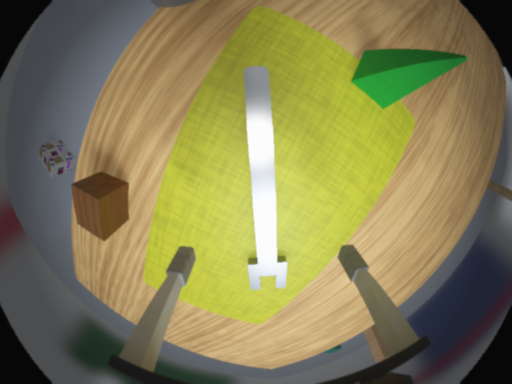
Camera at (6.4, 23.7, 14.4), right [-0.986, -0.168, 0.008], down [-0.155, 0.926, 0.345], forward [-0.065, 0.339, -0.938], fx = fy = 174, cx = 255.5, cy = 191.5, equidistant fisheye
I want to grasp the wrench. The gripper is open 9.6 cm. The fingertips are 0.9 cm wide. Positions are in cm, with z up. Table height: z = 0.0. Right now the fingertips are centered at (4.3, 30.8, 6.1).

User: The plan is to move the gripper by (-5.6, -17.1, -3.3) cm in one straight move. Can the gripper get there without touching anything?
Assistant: No.

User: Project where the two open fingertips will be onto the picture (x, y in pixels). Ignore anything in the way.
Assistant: (316, 25) and (408, 60)

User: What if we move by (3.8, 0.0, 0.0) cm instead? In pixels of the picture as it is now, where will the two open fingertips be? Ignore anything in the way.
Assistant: (145, 240) and (287, 248)

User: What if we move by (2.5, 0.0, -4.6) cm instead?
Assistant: (183, 214) and (292, 216)
